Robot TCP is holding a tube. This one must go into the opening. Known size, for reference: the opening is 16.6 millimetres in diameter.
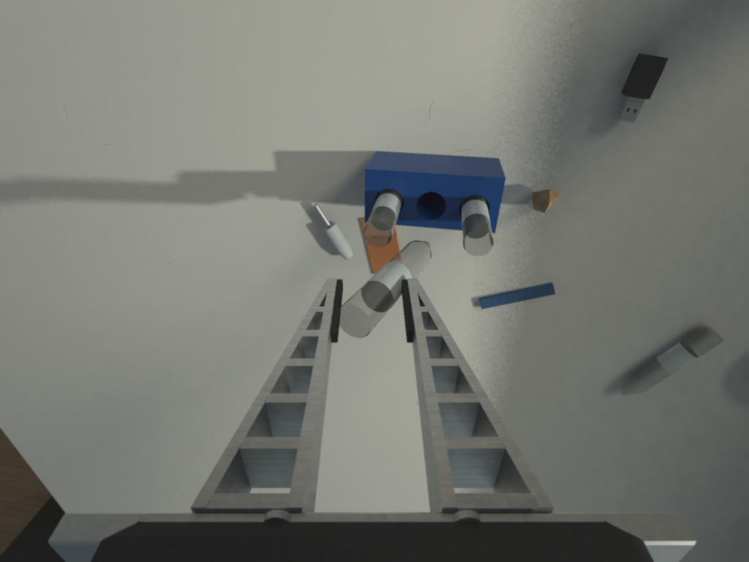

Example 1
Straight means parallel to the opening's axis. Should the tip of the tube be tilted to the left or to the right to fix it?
The tip should be tilted to the left.

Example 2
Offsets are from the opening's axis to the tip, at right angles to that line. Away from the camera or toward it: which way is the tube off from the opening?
away

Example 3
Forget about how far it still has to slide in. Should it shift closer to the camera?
Yes

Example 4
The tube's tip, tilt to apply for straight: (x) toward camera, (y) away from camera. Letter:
x

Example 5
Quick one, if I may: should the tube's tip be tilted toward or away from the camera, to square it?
Toward
